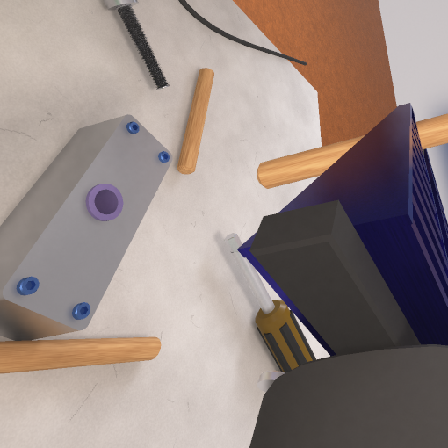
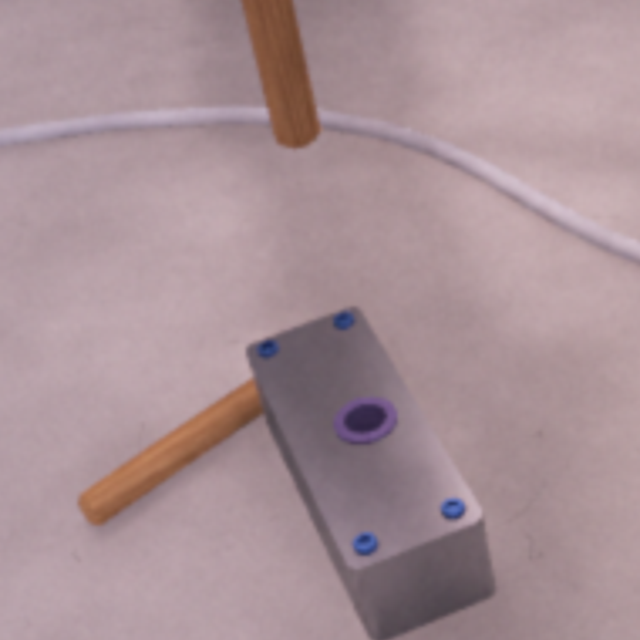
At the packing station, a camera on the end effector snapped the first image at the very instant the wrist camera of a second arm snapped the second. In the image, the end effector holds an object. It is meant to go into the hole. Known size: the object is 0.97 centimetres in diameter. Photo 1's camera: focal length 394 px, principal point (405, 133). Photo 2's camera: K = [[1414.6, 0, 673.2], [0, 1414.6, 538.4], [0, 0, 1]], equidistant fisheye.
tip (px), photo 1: (261, 176)
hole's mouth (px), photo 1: (106, 201)
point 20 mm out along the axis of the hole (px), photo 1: (149, 191)
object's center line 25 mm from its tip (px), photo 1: (327, 159)
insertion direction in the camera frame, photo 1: [-0.96, 0.24, 0.15]
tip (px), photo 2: (299, 140)
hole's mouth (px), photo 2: (365, 418)
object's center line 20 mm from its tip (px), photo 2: (280, 58)
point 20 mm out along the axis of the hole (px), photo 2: (349, 353)
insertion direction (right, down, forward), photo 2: [0.03, 0.67, 0.74]
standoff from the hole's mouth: 71.5 mm
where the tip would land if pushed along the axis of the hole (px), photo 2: (357, 395)
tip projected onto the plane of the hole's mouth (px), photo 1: (93, 218)

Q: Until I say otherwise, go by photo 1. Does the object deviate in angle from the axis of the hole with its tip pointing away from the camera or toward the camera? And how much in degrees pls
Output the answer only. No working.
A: 2.7 deg toward

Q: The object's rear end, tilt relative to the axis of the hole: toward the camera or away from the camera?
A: away

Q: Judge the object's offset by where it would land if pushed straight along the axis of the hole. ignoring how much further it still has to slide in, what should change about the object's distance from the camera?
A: make it farther
